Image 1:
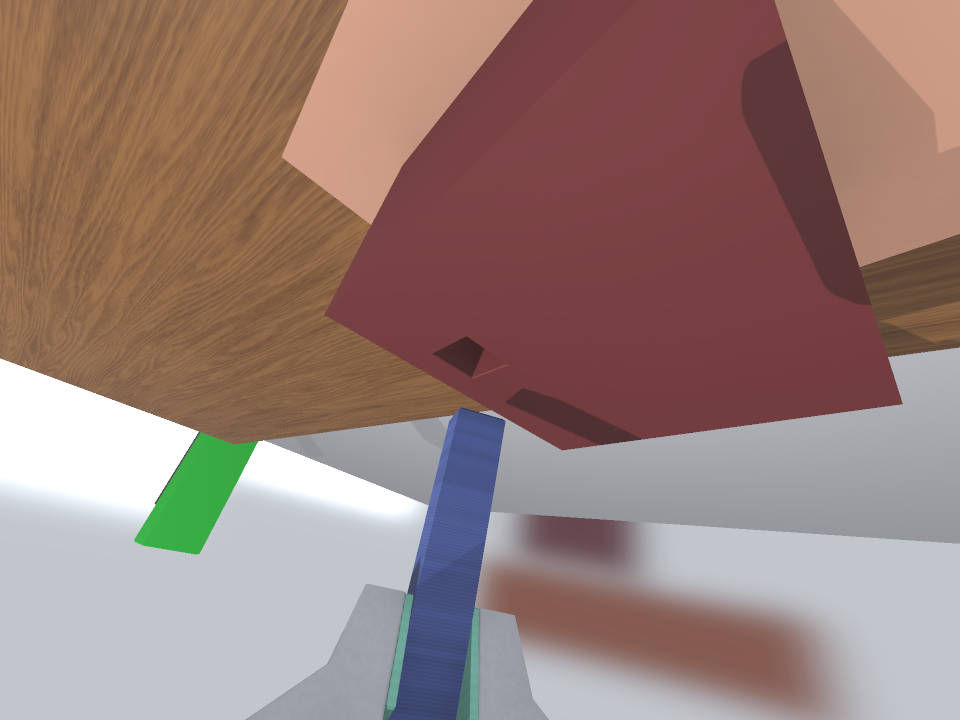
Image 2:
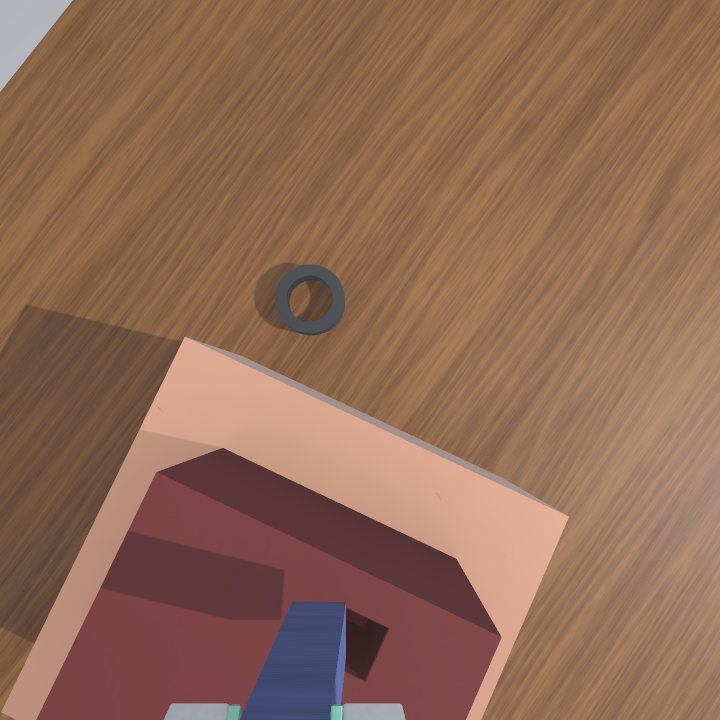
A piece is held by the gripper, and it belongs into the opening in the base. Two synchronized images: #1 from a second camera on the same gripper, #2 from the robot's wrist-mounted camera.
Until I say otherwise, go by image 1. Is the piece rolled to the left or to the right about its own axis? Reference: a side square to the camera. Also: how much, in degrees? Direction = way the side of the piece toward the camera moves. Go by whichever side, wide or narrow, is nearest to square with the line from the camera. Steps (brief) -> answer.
Across its tip, its midline runs from [456, 413] to [496, 424]
Square to the camera, that would run from [456, 415] to [497, 423]
So it's rolled about 12° to the right
Answer: Right, 12°
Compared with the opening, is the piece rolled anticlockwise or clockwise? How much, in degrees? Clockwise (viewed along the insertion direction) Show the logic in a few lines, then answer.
Across its tip, its midline runs from [456, 413] to [496, 424]
Matched to the opening, that would run from [460, 411] to [491, 426]
So it's rolled about 25° anticlockwise
Answer: Anticlockwise, 25°
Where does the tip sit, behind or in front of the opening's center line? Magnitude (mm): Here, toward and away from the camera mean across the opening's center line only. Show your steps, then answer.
Image 1: tip at [476, 419], opening at [469, 359]
Image 2: tip at [318, 629], opening at [350, 642]
Let g be the gap along the axis, d the offset away from image 1's camera, and s the offset to the right in image 1
s ≈ 4.3 mm
In image 1 it looks 12.1 mm out along the axis: 0.86 g + 0.51 d - 0.02 s = 12.1
In image 2 it looks -1.9 mm out along the axis: 0.4 g - 0.89 d + 0.22 s = -1.9
Solving: g = 9.7 mm, d = 7.6 mm
Answer: Behind, 7.6 mm
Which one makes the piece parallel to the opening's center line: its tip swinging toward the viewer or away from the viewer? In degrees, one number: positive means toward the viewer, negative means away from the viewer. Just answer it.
-3
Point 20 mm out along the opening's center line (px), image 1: [447, 451]
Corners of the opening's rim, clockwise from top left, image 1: [432, 354], [466, 337], [507, 364], [471, 378]
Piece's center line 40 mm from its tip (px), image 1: [429, 647]
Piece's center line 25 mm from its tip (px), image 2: [301, 698]
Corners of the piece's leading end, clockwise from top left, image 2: [294, 603], [343, 603], [343, 655], [294, 654]
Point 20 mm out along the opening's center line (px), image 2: [347, 698]
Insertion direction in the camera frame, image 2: [0.01, 0.07, 1.00]
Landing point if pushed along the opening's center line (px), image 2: [322, 608]
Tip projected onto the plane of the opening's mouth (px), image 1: [484, 380]
